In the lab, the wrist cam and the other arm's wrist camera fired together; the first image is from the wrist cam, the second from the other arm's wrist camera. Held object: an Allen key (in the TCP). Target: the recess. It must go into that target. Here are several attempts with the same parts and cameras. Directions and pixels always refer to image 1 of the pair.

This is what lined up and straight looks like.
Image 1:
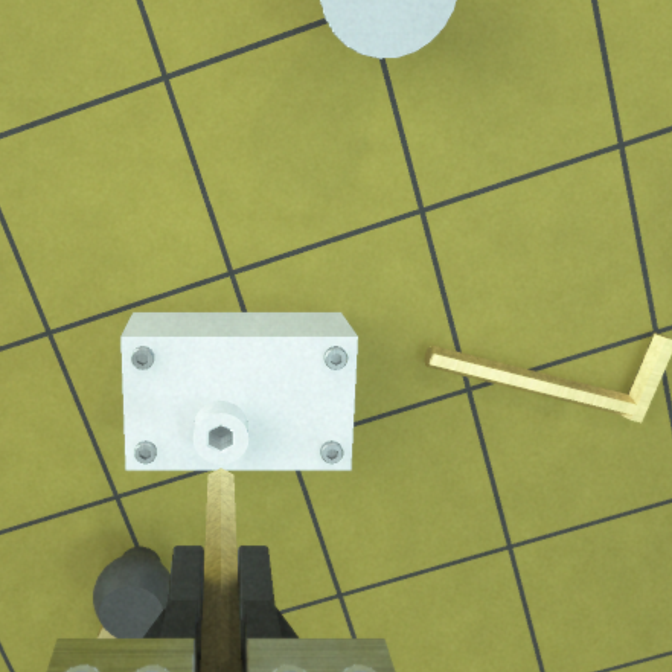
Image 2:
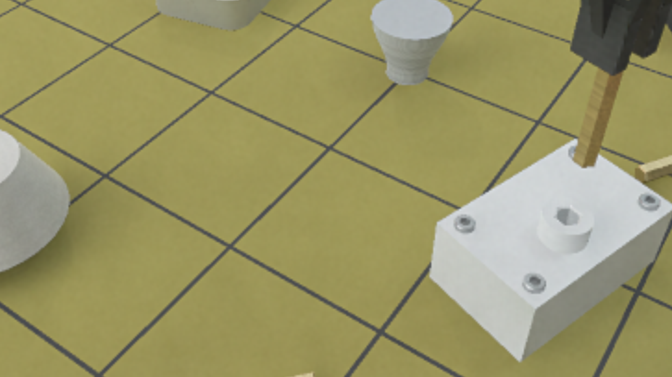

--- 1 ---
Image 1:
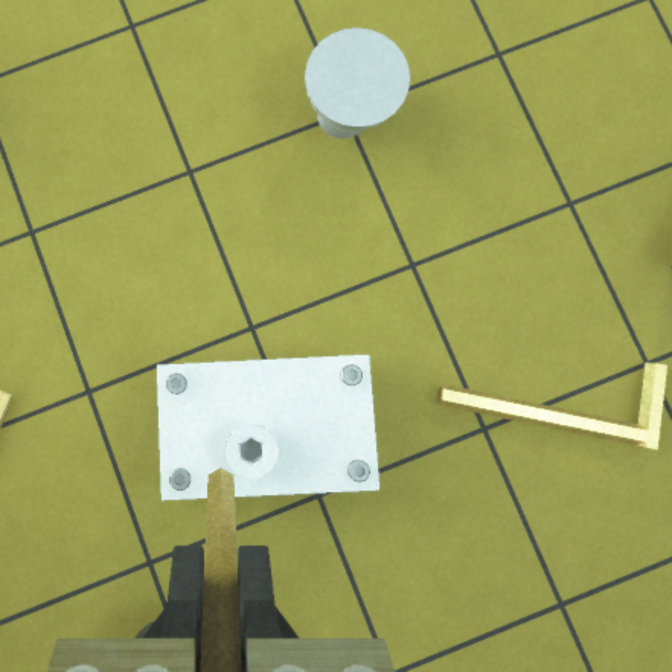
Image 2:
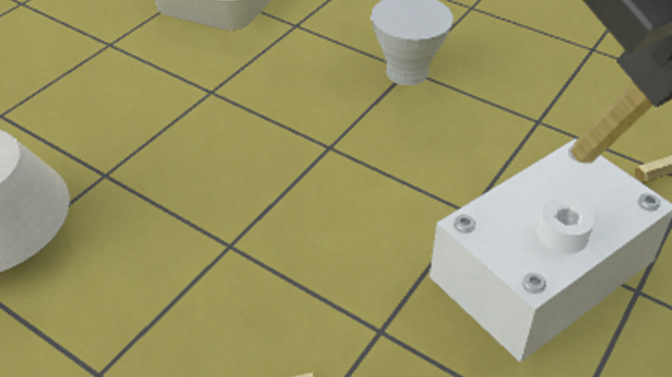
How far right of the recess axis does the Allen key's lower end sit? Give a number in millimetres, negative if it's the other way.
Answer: -7.6
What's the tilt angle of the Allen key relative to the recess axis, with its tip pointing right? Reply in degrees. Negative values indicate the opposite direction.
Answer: -1.0
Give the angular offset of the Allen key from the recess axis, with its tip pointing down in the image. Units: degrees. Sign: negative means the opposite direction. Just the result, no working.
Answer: -21.5
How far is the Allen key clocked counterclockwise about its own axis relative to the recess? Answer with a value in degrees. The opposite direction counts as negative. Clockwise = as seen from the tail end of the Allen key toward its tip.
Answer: -3.0
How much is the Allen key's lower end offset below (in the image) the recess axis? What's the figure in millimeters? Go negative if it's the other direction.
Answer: 3.6
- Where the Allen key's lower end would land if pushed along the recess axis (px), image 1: (223, 465)

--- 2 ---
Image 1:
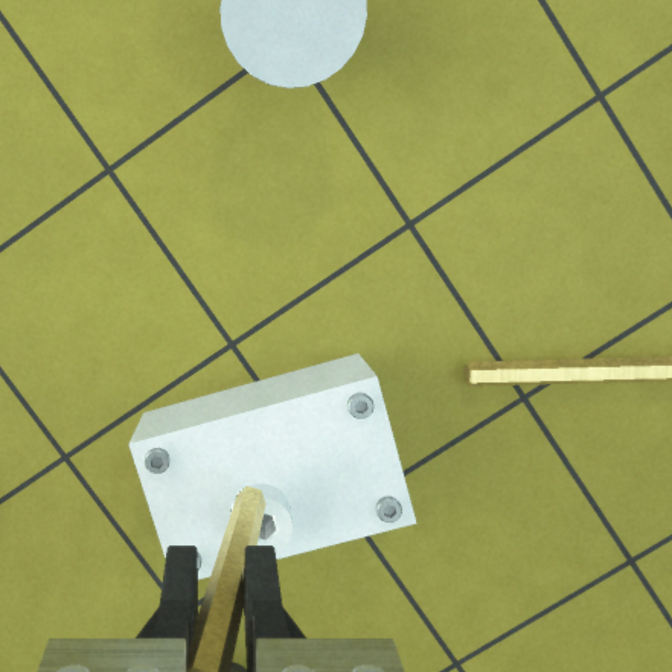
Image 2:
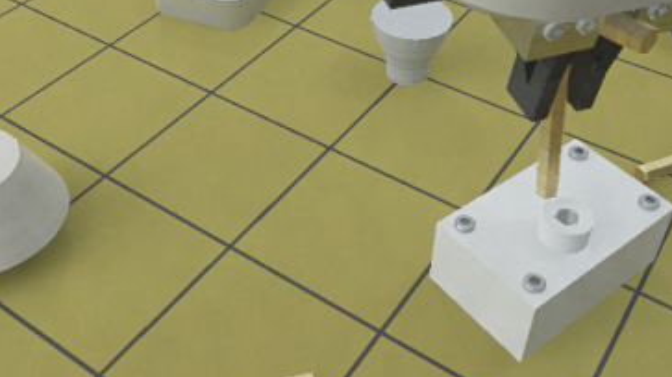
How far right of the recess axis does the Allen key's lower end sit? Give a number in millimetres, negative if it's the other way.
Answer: -2.0
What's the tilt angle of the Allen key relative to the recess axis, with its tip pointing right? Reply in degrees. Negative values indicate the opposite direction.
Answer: 7.2
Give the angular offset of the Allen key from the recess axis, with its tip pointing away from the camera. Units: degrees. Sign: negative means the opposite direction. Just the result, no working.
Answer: 1.5
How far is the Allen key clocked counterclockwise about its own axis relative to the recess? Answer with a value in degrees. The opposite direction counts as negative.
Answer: 0.9
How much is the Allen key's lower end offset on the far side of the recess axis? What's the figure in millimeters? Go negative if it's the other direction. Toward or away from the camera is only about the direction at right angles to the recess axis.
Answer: -8.0
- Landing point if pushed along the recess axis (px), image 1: (251, 494)

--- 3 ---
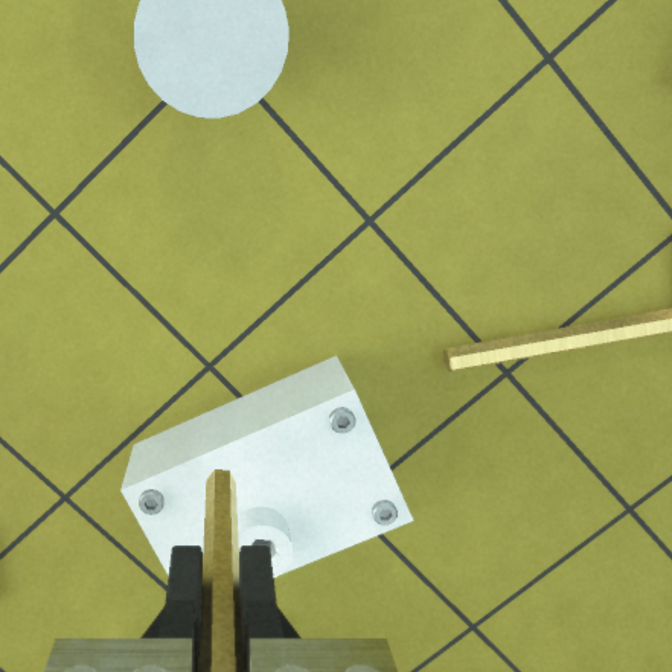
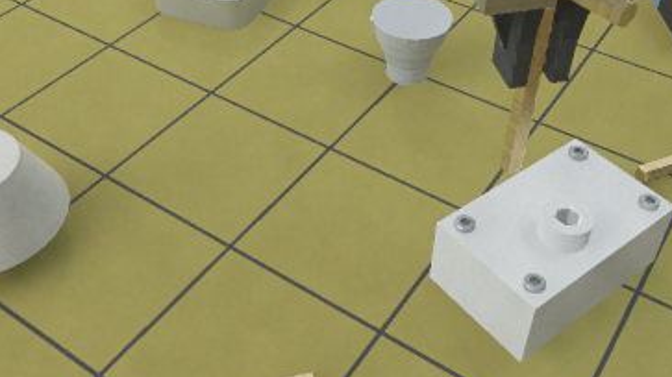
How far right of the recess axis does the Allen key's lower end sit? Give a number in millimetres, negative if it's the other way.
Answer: -8.4
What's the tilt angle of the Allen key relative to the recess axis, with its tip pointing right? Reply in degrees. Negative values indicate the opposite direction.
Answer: 0.0
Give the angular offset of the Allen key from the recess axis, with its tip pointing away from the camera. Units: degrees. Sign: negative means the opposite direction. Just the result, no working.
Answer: 0.0
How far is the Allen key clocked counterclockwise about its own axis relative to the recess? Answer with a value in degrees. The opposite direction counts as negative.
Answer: -1.2
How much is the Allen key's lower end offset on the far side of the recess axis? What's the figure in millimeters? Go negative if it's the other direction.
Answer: -19.9
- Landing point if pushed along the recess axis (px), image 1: (221, 476)
